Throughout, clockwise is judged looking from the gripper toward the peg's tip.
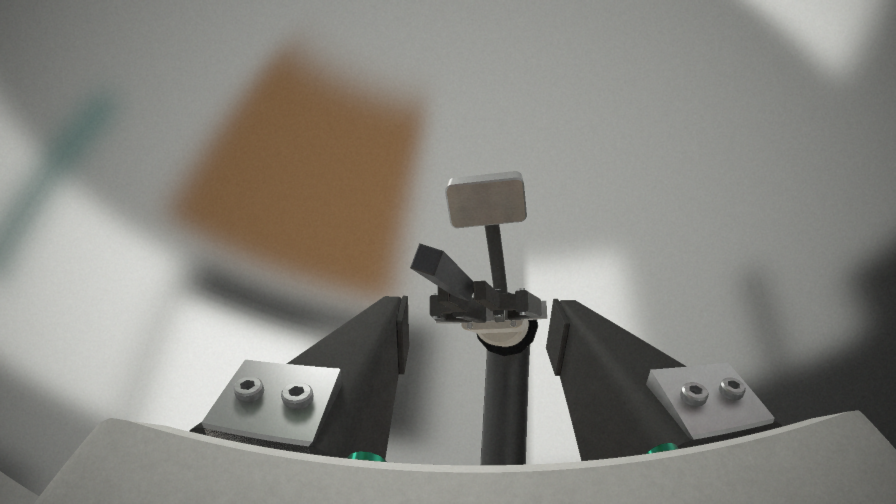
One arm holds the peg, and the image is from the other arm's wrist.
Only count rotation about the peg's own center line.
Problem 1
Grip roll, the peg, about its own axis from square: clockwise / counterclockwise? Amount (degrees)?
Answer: 22° counterclockwise
